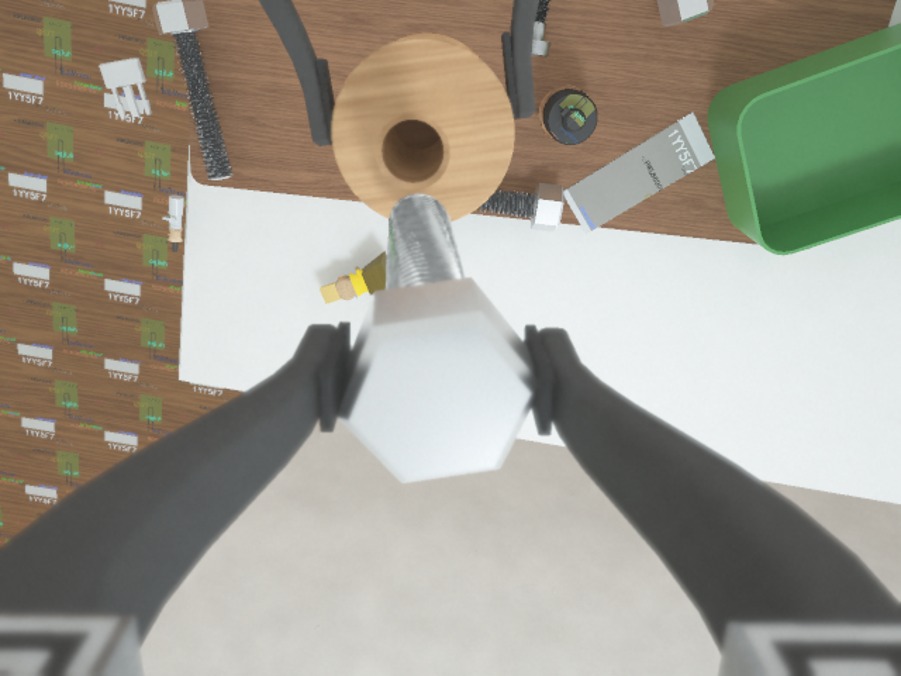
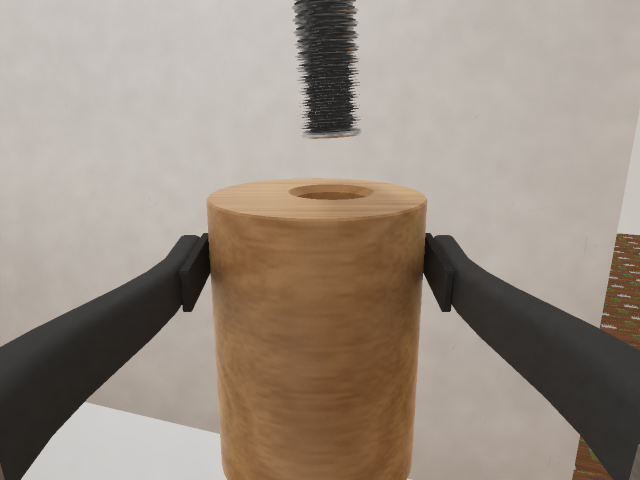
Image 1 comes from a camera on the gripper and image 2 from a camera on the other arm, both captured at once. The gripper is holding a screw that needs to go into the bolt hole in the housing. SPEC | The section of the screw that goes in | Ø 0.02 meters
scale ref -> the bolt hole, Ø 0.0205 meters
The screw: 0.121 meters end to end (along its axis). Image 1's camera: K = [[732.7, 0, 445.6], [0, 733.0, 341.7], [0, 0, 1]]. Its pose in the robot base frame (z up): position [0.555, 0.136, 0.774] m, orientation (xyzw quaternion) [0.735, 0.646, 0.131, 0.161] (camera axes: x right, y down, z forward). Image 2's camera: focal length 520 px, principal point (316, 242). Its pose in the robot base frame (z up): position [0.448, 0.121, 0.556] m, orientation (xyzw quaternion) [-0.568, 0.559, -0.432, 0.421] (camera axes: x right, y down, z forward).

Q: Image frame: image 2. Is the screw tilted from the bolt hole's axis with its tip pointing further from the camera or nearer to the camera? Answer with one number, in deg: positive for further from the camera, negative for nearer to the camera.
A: -0.6
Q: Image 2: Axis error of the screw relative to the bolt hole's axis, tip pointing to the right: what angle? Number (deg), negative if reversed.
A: 3.4
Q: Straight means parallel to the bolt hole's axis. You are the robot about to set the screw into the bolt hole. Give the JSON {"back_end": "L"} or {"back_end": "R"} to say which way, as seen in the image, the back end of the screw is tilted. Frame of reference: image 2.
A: {"back_end": "L"}
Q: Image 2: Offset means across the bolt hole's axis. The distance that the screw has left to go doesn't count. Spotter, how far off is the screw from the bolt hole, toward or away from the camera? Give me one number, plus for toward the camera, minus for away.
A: -20 mm
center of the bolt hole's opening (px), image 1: (412, 152)
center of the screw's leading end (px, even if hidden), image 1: (418, 223)
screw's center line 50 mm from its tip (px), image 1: (424, 272)
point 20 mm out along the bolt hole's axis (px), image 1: (410, 163)
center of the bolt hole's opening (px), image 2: (331, 191)
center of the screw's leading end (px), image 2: (331, 136)
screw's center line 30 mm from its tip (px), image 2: (326, 33)
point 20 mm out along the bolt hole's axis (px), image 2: (331, 118)
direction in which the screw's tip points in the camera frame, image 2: [0.06, 0.96, 0.26]
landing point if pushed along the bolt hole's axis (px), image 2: (331, 180)
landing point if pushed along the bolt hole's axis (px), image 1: (420, 212)
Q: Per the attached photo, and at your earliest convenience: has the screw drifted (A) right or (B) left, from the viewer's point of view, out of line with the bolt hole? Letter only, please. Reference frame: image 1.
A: A
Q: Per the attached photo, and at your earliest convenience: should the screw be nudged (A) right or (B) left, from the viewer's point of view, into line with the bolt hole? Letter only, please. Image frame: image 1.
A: B
